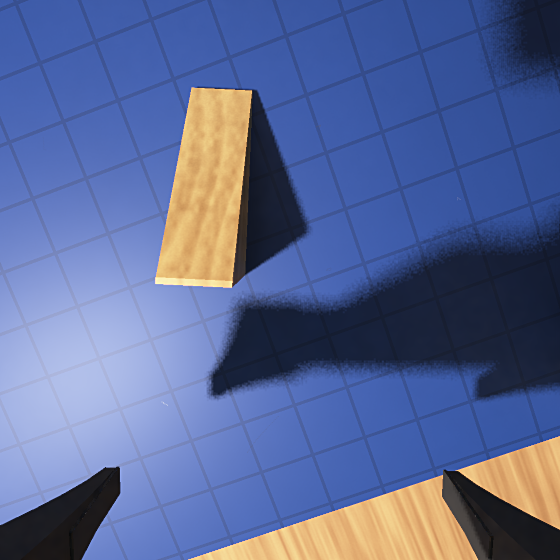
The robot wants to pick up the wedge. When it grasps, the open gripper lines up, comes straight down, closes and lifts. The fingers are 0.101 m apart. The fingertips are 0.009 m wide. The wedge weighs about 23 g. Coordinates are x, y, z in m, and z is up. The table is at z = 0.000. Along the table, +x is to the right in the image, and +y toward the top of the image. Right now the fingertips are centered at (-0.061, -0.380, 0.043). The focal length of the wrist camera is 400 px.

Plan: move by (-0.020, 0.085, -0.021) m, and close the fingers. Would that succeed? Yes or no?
Yes

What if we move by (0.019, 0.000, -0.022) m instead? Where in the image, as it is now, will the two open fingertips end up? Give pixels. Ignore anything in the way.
(195, 444) and (470, 447)

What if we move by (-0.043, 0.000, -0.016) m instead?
(18, 451) and (302, 454)

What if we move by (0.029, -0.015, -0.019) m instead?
(221, 489) and (500, 492)
